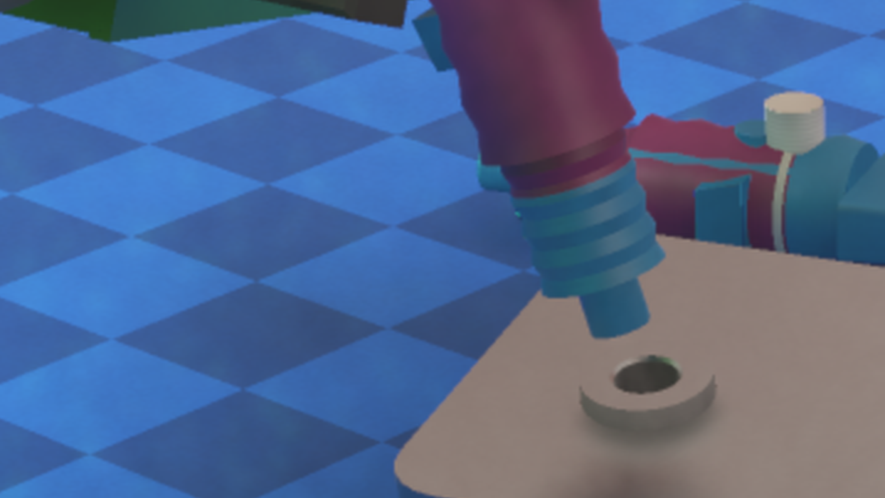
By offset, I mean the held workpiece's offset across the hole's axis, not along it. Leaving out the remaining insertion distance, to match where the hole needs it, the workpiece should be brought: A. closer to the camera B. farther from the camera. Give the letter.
B

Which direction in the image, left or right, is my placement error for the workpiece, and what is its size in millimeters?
Left, 1.8 mm

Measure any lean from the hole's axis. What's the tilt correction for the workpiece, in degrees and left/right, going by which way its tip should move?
12° left

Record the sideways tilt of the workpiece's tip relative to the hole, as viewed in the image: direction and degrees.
Right, 12°

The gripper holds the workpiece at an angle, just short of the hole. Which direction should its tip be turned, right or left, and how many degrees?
Left, 12 degrees

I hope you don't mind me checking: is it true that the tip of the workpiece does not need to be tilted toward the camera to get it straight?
Yes
